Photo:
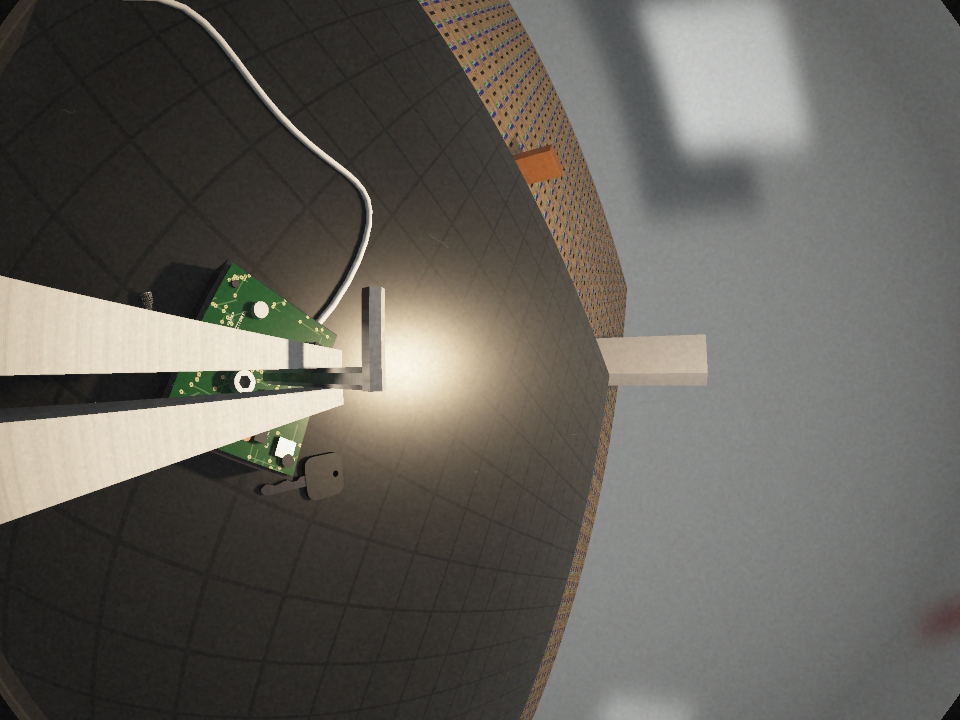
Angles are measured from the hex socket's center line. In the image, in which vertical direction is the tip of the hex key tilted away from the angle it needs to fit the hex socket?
Up

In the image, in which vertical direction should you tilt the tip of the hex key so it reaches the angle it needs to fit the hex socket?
Down

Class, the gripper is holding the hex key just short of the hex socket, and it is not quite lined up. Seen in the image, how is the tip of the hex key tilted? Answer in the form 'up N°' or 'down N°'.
up 4°

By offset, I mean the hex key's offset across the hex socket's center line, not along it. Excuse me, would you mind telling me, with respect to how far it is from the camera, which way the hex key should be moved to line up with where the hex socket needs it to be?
Farther from the camera

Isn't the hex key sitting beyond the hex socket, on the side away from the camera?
No

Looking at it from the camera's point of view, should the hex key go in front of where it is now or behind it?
behind

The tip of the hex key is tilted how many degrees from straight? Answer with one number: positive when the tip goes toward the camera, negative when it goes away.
-2°

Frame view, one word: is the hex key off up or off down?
up
